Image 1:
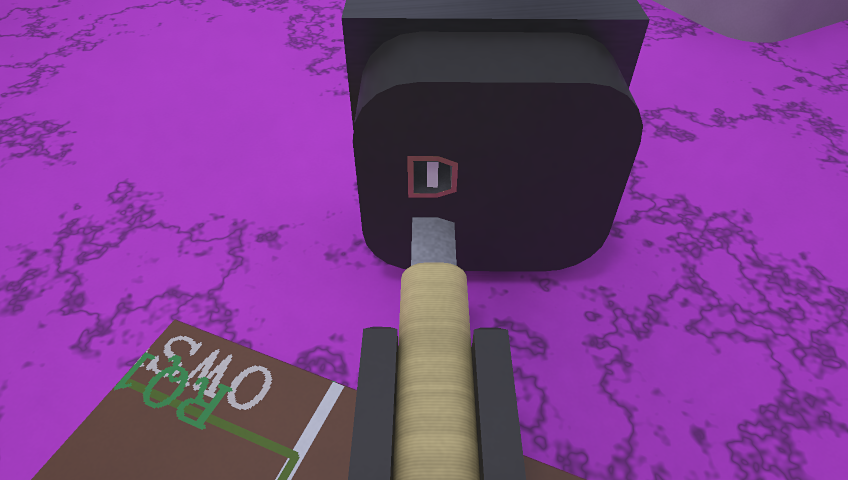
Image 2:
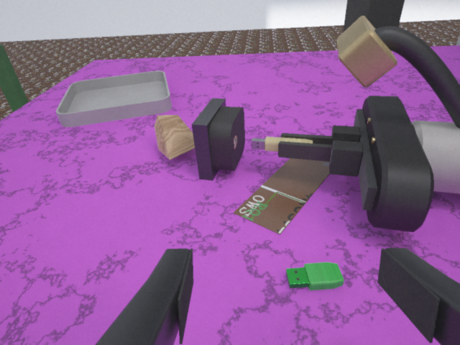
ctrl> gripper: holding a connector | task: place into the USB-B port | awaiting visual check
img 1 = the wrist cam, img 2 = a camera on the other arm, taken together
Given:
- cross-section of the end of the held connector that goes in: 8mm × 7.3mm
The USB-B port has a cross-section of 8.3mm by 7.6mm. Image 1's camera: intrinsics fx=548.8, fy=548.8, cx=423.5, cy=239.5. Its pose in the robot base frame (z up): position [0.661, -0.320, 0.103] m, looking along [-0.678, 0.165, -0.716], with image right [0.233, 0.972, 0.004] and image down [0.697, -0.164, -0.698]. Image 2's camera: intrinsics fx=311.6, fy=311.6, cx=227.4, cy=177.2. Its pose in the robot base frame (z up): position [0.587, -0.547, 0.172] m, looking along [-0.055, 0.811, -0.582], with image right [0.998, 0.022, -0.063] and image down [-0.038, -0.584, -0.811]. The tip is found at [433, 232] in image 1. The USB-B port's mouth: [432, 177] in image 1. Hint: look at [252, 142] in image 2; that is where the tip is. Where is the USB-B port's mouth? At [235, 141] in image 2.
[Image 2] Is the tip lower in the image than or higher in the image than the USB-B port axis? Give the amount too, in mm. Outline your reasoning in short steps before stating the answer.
Tip at [252, 142], USB-B port at [235, 141]
Gap along the axis ≈ 15.6 mm
Pushed straight in, it lands at [235, 141]
Its miss has a component of 0.0 px up in the image
Scale that way ≈ 1.11 px/mm
Offset = 0.0 / 1.11 = 0.0 mm
=> 0.0 mm
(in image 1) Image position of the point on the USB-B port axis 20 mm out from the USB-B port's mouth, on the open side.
[433, 251]
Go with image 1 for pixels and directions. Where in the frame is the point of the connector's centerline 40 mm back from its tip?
[435, 454]
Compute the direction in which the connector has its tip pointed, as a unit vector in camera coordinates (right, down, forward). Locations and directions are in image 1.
[0.00, -0.71, 0.70]
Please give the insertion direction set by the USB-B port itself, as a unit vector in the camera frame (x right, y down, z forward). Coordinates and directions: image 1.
[0.01, -0.72, 0.70]
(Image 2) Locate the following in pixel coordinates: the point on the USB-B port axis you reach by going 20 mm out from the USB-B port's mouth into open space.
[257, 143]
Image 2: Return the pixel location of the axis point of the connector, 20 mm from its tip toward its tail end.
[274, 144]
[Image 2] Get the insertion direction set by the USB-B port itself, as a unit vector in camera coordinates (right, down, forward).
[-0.96, -0.10, 0.25]
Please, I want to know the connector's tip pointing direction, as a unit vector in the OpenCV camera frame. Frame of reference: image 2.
[-0.96, -0.10, 0.25]
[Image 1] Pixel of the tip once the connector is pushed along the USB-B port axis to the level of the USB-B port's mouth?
[432, 177]
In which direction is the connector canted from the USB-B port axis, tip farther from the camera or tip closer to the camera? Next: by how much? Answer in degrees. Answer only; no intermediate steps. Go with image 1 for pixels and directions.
0°
